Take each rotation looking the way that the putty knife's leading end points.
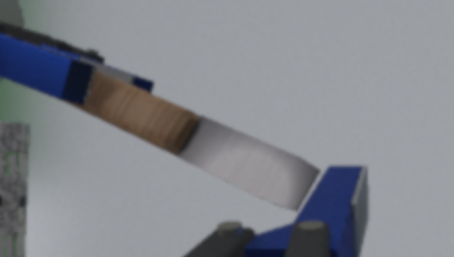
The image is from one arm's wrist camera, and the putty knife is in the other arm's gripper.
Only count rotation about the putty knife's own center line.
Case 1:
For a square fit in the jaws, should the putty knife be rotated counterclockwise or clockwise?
Clockwise

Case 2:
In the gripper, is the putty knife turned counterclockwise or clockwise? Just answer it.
Counterclockwise
